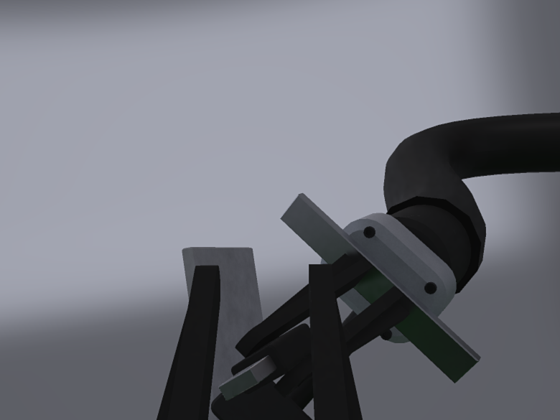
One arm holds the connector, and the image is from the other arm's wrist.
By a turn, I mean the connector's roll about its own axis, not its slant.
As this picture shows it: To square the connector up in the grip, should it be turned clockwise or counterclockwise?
Counterclockwise
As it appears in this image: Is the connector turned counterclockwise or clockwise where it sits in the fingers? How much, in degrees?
16 deg clockwise
